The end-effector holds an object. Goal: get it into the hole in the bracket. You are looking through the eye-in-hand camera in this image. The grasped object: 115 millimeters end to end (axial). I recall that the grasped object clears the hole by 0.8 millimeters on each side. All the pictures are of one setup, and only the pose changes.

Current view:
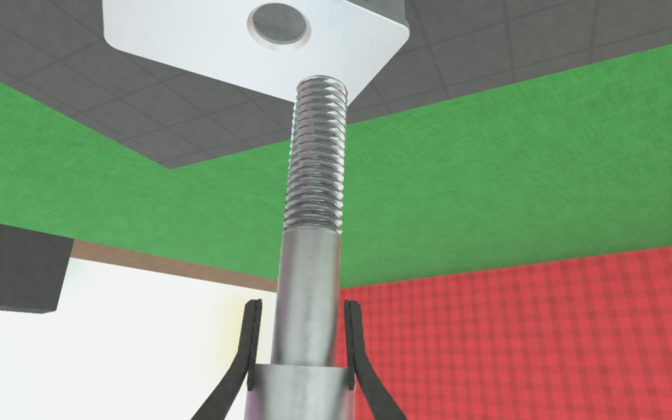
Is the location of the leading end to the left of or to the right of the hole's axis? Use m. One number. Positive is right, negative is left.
0.018
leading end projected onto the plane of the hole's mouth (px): (323, 33)
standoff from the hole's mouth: 0.028 m

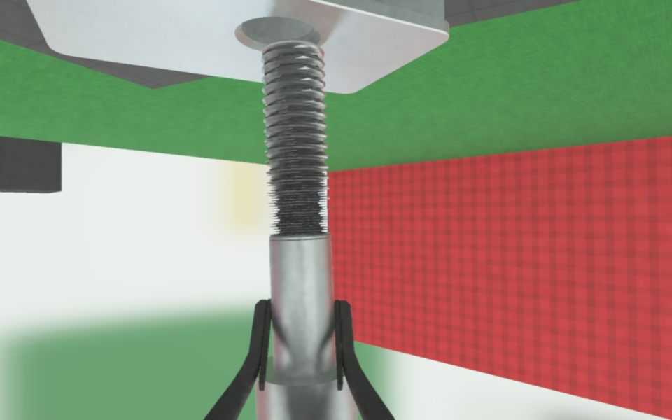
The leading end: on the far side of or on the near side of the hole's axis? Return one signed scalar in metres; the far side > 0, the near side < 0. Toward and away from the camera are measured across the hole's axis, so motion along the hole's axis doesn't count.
0.004
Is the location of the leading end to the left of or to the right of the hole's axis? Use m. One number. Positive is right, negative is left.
0.004
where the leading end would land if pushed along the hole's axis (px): (292, 42)
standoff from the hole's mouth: 0.003 m

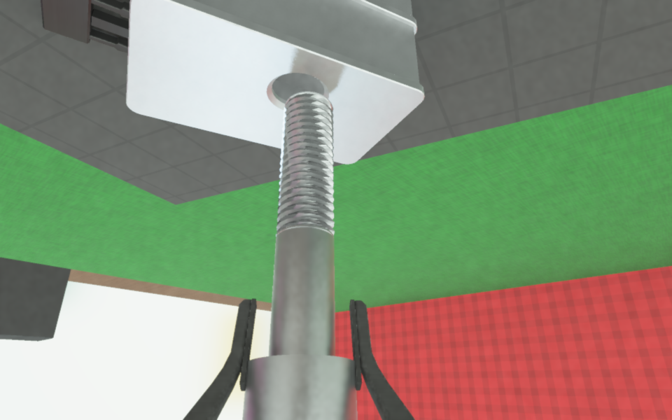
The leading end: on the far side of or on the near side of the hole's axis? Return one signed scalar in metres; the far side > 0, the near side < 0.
-0.001
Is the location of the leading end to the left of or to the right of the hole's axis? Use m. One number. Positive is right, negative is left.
0.005
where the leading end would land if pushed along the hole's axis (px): (309, 93)
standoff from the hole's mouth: 0.007 m
